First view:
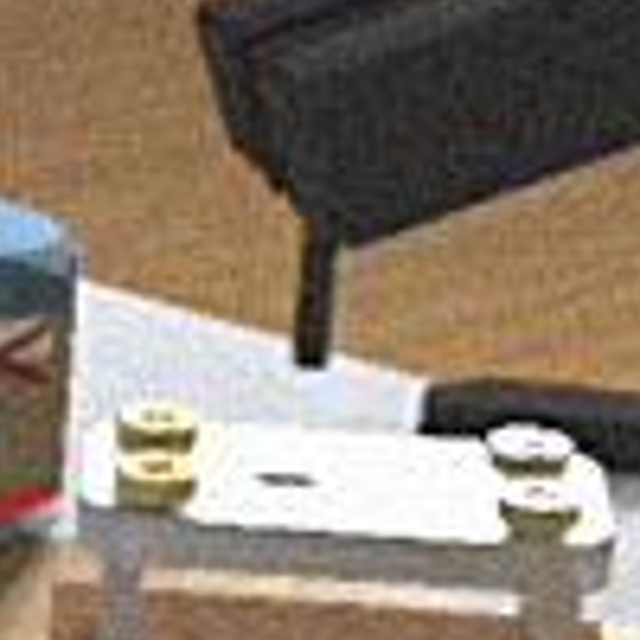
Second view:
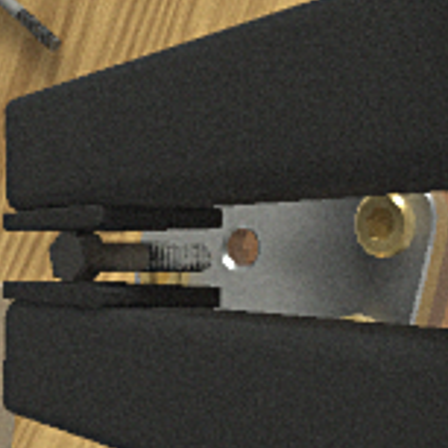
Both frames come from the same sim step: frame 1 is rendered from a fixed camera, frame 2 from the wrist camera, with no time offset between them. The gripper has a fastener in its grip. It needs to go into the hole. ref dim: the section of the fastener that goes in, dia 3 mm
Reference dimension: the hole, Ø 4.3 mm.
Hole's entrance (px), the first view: [285, 479]
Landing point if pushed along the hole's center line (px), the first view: [299, 484]
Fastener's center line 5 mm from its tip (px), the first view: [315, 298]
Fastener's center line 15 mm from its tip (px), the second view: [114, 256]
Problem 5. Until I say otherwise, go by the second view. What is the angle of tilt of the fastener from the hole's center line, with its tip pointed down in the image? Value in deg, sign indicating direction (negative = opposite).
0
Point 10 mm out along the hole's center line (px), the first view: [296, 347]
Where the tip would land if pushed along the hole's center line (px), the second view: [245, 257]
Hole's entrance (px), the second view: [240, 247]
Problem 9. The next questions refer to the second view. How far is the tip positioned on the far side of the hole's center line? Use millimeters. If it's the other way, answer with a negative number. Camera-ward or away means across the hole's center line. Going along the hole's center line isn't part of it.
-0.8
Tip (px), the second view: [201, 257]
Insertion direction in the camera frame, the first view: [-0.05, 0.95, 0.30]
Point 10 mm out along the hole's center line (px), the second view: [190, 246]
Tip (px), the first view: [309, 365]
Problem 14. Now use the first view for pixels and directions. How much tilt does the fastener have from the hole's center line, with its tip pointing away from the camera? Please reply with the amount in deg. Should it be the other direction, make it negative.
0
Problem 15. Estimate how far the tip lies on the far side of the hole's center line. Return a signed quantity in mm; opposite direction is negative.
-0.8
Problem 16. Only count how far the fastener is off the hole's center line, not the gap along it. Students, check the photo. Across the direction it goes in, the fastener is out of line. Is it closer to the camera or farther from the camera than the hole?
Closer
